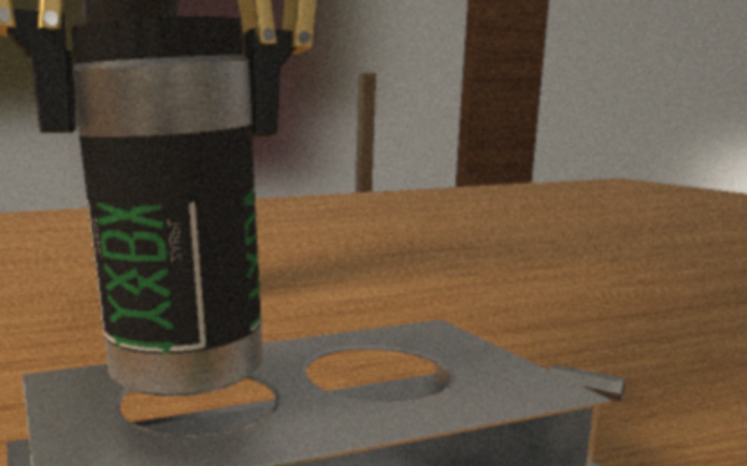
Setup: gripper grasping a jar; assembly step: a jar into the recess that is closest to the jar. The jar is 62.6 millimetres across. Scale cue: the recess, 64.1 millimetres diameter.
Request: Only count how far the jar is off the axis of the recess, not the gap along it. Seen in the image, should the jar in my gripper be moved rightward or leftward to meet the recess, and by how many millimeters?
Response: Rightward, 4.3 mm
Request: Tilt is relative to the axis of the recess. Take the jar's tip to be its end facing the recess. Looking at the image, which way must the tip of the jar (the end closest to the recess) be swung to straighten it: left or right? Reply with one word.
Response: left
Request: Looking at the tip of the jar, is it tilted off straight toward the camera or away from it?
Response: Away
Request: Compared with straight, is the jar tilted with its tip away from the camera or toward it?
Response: It's tilted with its tip away from the camera.
